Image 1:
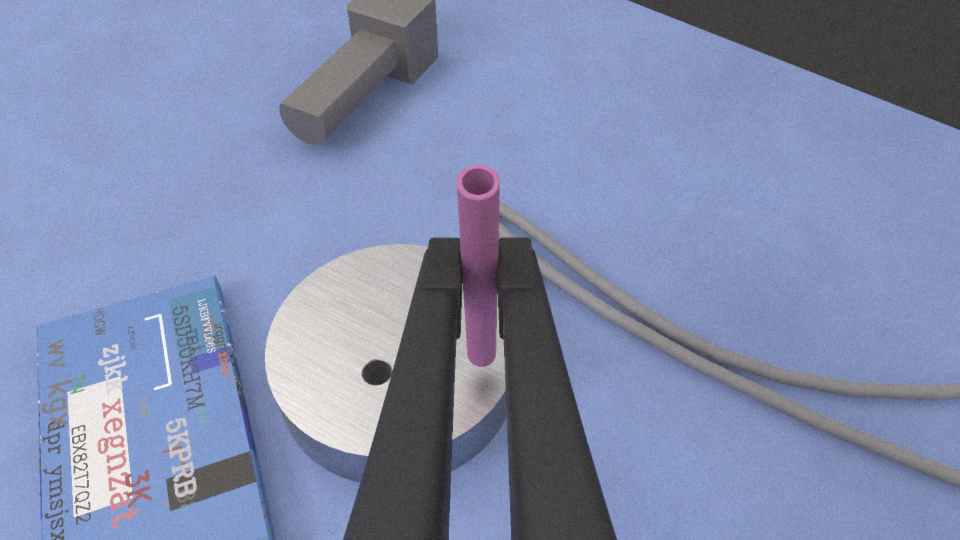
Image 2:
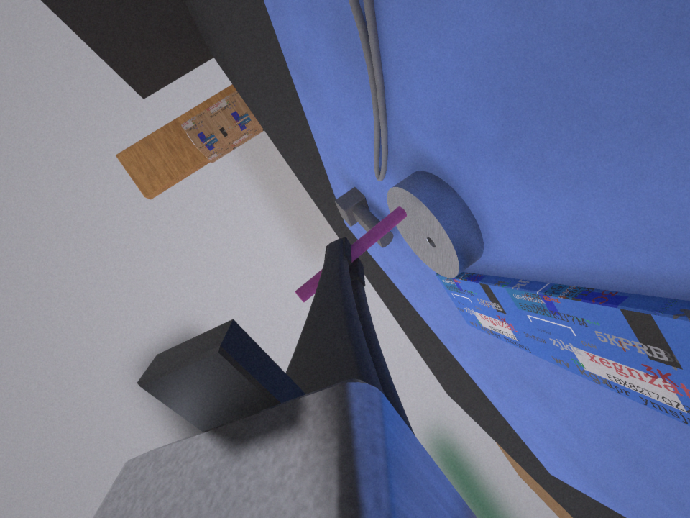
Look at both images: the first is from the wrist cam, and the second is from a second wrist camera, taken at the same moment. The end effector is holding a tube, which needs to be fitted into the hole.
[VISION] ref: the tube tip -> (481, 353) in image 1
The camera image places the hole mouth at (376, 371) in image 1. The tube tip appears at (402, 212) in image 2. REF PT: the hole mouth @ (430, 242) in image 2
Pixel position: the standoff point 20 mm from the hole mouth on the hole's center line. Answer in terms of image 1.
(367, 325)
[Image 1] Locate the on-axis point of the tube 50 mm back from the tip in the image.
(479, 243)
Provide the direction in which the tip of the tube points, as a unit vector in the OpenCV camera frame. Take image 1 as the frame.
[0.01, 0.49, 0.87]
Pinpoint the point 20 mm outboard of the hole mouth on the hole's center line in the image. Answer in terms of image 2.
(402, 262)
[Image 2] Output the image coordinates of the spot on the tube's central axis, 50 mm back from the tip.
(329, 271)
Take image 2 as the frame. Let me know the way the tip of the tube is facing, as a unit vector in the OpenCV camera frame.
[0.75, -0.62, 0.23]
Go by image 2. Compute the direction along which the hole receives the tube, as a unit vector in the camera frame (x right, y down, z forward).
[0.82, -0.57, 0.09]
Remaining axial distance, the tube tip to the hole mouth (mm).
7.4 mm
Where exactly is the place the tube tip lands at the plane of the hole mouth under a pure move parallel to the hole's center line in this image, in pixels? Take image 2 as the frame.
(413, 204)
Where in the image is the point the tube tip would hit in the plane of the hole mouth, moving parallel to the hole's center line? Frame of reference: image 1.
(481, 369)
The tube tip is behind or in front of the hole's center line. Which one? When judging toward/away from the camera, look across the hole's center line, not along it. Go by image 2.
In front
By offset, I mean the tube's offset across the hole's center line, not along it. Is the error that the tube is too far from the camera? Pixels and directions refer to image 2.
No
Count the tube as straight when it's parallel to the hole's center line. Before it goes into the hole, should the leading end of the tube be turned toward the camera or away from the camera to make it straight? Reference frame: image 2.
toward
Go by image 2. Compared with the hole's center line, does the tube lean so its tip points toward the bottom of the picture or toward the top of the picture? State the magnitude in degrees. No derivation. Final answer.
Up, 5.1 degrees
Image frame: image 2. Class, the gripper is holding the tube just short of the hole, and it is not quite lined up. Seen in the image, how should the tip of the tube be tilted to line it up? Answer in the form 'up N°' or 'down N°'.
down 5.1°
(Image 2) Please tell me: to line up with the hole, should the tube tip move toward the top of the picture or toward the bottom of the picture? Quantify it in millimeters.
Down, 22.6 mm
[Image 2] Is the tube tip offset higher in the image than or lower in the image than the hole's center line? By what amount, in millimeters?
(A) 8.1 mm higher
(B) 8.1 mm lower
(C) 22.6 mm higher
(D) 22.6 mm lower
C
